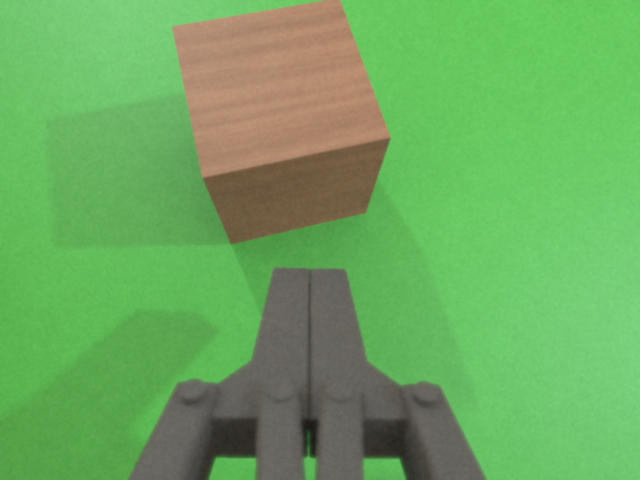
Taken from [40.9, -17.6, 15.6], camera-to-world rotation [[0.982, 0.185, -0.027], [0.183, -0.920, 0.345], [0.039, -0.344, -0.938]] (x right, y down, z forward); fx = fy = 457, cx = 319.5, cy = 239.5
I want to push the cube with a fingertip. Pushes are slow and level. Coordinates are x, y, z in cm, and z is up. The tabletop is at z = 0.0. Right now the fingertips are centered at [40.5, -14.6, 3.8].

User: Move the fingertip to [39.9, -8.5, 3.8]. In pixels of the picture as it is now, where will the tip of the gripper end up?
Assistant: [327, 94]

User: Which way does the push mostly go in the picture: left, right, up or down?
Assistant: up

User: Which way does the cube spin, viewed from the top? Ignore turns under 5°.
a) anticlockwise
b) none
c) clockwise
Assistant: a

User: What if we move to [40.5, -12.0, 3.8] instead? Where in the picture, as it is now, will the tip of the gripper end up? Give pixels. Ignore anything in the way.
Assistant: [326, 199]

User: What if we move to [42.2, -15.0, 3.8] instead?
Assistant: [368, 312]

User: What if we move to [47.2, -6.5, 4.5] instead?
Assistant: [573, 70]

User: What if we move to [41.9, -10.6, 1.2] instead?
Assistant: [368, 201]
